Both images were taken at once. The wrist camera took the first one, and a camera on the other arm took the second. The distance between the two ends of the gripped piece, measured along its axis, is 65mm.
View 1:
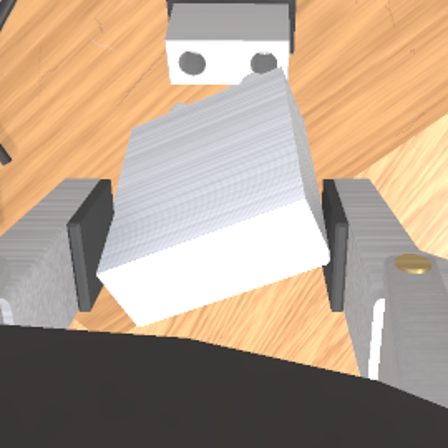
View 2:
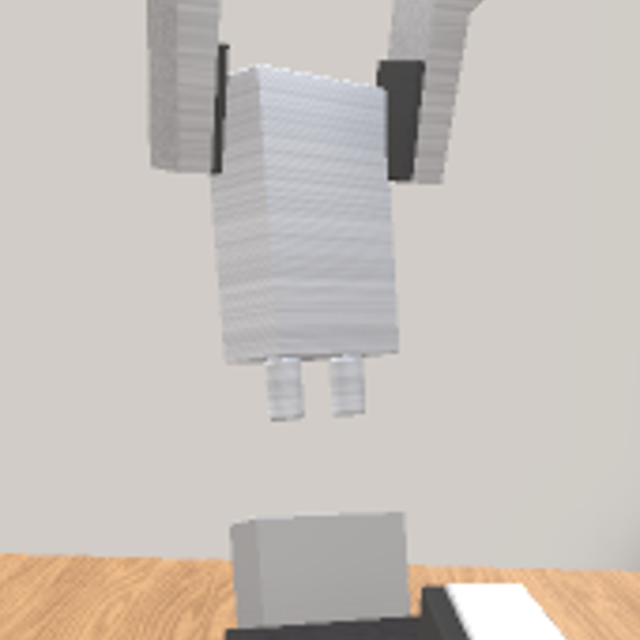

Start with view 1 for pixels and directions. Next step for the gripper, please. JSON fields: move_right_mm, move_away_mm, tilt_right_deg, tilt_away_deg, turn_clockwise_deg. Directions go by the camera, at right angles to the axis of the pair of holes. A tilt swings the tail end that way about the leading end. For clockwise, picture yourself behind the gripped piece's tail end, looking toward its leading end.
{"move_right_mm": 1.5, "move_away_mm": 1.3, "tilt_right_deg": -3, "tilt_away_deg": 8, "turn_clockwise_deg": 22}
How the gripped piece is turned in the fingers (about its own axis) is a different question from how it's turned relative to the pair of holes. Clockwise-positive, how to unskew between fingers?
+22.6°
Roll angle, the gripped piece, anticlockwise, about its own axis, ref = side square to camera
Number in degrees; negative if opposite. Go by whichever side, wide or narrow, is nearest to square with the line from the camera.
26.1
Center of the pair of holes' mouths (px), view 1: (227, 64)
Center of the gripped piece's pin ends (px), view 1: (218, 100)
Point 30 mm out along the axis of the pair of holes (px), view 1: (221, 127)
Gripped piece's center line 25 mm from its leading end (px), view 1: (217, 150)
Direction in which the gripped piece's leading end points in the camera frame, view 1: [-0.05, -0.63, 0.78]
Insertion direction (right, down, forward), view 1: [0.02, -0.72, 0.69]
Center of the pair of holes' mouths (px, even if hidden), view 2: (316, 516)
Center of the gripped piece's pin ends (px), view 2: (318, 417)
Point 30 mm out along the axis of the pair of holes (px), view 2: (307, 374)
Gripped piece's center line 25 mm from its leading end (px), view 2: (310, 294)
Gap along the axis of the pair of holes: 21 mm
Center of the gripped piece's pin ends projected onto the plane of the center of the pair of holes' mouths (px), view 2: (325, 515)
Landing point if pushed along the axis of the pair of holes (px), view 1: (223, 59)
